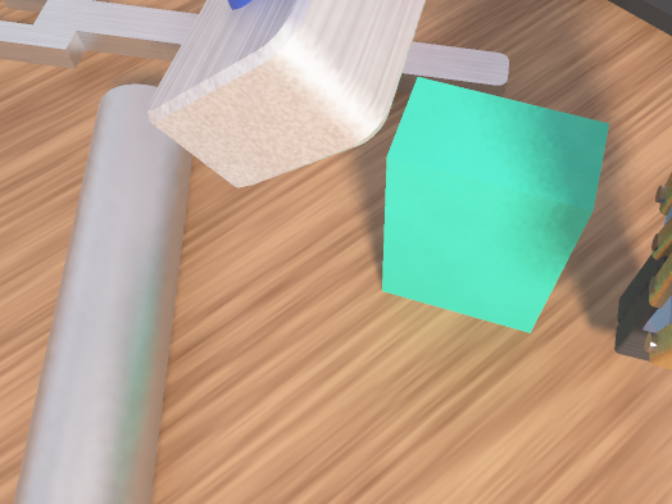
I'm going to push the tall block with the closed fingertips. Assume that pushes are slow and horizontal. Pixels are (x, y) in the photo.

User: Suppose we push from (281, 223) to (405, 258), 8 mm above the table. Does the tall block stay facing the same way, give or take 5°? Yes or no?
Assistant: Yes
